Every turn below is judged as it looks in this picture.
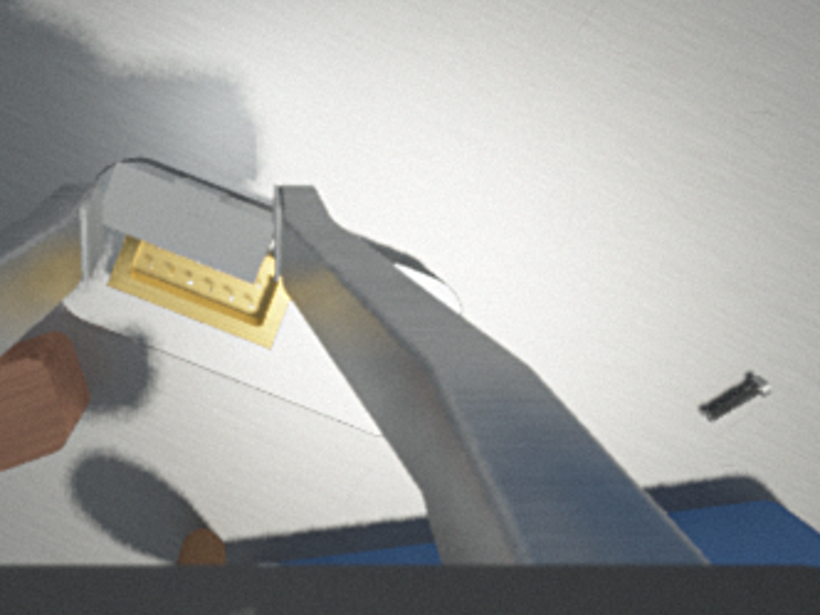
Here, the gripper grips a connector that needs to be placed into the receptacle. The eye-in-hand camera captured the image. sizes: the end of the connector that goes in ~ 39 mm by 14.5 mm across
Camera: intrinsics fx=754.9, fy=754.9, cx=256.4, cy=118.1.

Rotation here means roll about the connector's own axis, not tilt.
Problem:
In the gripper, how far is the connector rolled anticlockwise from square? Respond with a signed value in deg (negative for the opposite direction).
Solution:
-21
